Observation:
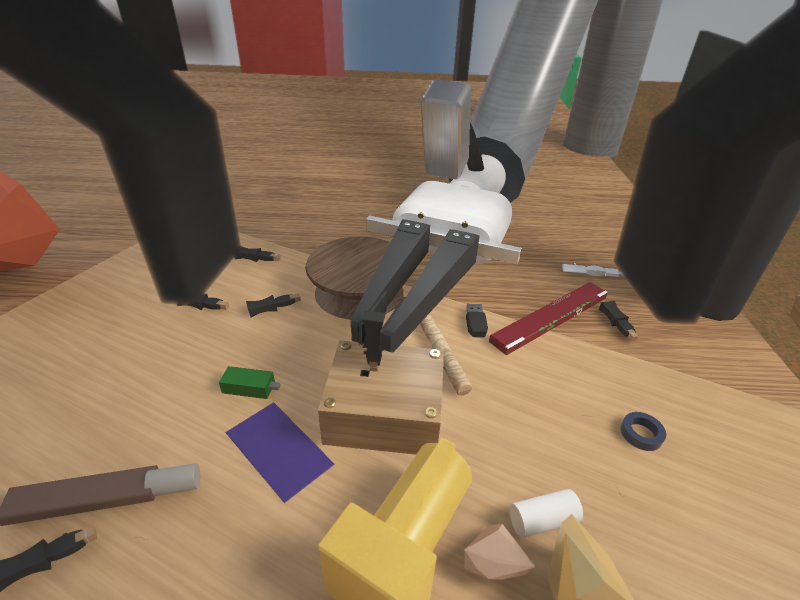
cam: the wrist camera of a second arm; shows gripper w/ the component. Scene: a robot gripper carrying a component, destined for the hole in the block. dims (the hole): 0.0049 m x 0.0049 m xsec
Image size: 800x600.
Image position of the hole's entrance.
[364, 373]

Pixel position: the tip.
[374, 368]

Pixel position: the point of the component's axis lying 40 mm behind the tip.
[373, 317]

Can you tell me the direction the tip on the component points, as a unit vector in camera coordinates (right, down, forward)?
[-0.03, 0.79, 0.61]

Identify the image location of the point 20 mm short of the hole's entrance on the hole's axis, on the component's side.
[364, 348]

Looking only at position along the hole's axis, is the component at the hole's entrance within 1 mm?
yes

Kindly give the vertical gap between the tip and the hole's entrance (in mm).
0.2 mm

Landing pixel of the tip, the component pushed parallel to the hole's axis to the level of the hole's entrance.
[374, 368]

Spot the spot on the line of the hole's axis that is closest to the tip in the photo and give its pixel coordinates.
[364, 373]

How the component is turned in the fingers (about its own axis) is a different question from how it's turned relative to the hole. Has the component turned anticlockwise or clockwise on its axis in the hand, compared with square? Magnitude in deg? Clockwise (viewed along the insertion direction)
Can't tell exactly from this view: somewhere between 2.0 deg anticlockwise and 44.0 deg anticlockwise. I'd look again from closer, or from another side.

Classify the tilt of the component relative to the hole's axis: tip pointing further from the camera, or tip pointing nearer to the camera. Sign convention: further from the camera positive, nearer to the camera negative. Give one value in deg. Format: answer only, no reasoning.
0.0

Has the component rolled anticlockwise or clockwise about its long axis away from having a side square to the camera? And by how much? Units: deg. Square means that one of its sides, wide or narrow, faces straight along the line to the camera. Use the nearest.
Hard to tell from this view: probably between 36.0 deg clockwise and 6.0 deg anticlockwise. I'd look again from closer, or from another side.

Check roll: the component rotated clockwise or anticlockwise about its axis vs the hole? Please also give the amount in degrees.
Hard to tell from this view: probably between 17.0 deg clockwise and 25.0 deg anticlockwise. A closer look or another angle would help.

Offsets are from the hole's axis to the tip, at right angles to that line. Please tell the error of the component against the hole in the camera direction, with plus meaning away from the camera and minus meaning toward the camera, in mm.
+3.4 mm

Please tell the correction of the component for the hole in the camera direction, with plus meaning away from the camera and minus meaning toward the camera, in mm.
-3.4 mm
